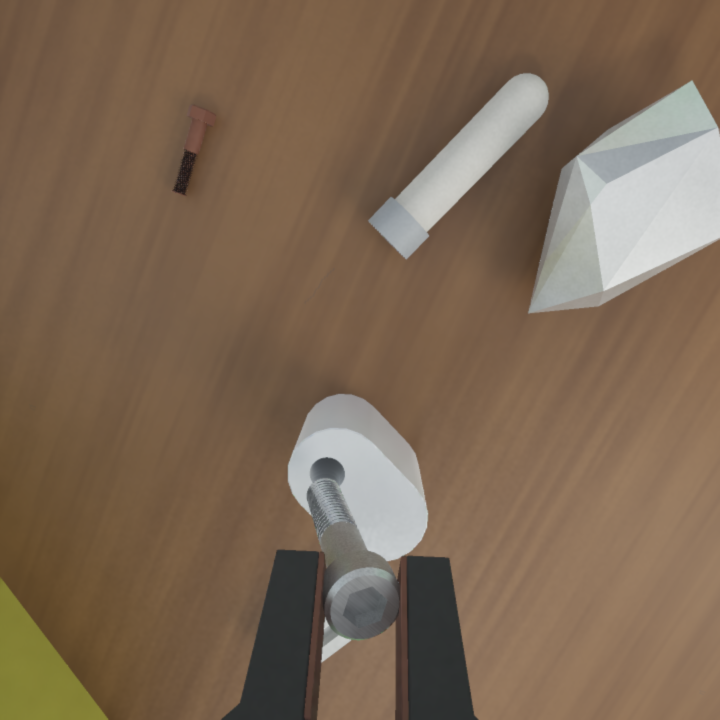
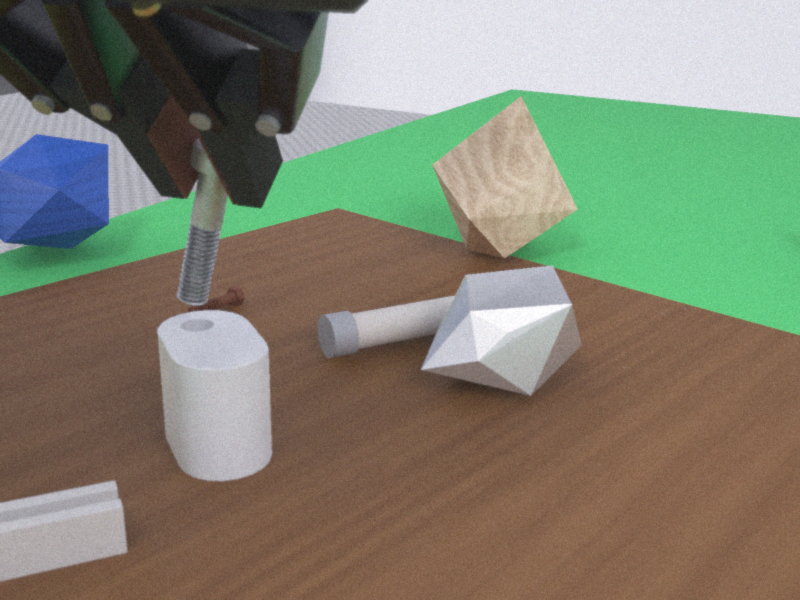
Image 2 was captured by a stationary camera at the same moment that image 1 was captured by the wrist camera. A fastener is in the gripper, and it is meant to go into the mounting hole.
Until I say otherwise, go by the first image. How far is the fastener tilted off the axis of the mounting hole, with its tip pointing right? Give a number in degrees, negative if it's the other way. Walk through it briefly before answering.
Tip at [323, 493]
30 mm back along its center line: [350, 567]
If it were straight, that would be at [307, 571]
The difference has a component of 41.2 px right
At about 5.83 px/mm, that's 41.2 / 5.83 = 7.1 mm
Its rear end leans asin(7.1 / 30) = 14° that way, so its tip points left
So: -14

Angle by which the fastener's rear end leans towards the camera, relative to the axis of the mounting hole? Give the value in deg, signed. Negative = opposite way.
4

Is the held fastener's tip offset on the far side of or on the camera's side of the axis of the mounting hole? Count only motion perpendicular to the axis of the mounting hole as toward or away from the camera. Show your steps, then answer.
The first image: tip at [323, 493], mounting hole at [327, 473]
The second image: tip at [192, 298], mounting hole at [197, 325]
Let g be the gap along the axis, d the offset away from the first image's camera, and s the offset to the right in the first image
s ≈ 0.1 mm
In the first image it looks 4.4 mm out along the axis: 0.41 g + 0.91 d = 4.4
In the second image it looks 6.8 mm out along the axis: 0.92 g - 0.28 d - 0.25 s = 6.8
Solving: g = 7.8 mm, d = 1.3 mm
So: far side
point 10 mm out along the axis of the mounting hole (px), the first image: [323, 492]
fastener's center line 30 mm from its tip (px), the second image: [212, 189]
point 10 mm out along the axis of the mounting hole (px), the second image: [194, 288]
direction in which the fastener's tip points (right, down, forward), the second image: [-0.26, 0.88, 0.40]
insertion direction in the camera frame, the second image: [-0.02, 0.93, 0.36]
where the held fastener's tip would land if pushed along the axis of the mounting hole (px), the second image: [193, 326]
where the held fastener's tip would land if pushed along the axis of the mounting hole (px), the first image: [326, 479]

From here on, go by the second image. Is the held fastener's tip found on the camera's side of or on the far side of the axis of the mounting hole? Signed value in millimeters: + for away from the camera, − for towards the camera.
-1.1

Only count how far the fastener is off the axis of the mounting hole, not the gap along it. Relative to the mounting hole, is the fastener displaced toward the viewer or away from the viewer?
Toward the viewer

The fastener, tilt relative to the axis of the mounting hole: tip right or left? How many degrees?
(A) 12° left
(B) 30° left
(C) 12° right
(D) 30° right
A

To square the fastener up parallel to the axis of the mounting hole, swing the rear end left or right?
left
